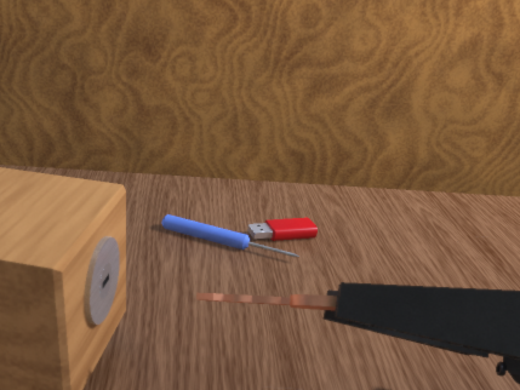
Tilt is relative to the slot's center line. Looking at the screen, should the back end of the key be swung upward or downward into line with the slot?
downward
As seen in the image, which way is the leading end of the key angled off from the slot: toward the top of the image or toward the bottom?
bottom
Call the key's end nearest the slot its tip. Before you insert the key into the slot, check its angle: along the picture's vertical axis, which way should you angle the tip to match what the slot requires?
Up
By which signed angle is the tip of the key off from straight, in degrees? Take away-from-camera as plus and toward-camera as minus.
+4°
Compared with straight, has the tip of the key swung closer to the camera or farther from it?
farther
